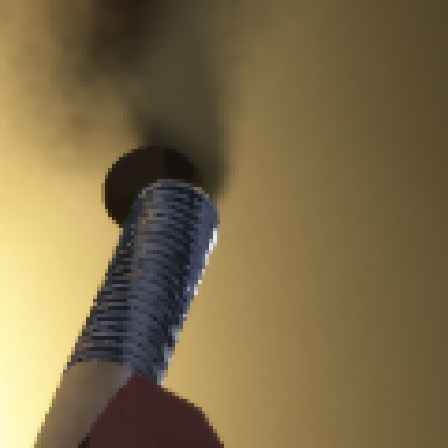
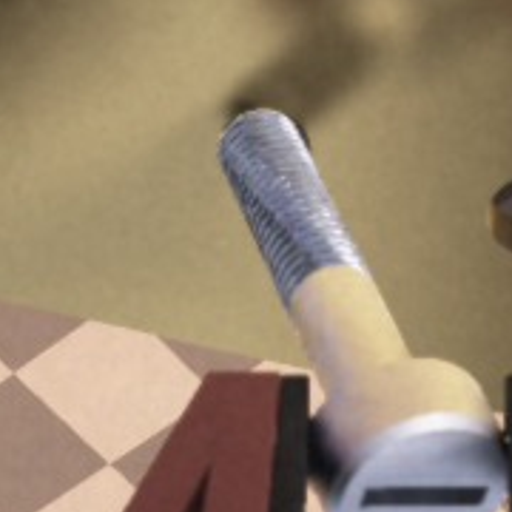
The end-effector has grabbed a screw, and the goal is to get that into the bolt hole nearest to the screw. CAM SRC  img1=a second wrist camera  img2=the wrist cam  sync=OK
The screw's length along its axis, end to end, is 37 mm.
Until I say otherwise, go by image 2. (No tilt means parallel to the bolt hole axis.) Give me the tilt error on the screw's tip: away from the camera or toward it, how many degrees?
Toward the camera, 4°
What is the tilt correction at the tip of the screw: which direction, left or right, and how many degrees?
Right, 19°
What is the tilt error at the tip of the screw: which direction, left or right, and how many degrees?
Left, 19°
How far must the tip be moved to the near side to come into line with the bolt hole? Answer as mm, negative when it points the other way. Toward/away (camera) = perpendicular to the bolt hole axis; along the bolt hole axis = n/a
-1.6
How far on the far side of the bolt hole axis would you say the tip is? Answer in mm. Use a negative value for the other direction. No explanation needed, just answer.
-1.6
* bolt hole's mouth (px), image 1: (152, 192)
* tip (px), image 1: (177, 214)
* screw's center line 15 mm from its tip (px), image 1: (120, 358)
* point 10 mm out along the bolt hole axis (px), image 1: (159, 260)
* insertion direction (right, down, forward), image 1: [0.00, -0.53, 0.85]
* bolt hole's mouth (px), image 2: (264, 150)
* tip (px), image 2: (256, 143)
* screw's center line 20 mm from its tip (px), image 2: (338, 314)
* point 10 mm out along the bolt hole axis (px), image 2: (255, 219)
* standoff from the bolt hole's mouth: 2.0 mm
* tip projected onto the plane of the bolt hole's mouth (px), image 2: (258, 129)
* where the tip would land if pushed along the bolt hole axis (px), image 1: (176, 200)
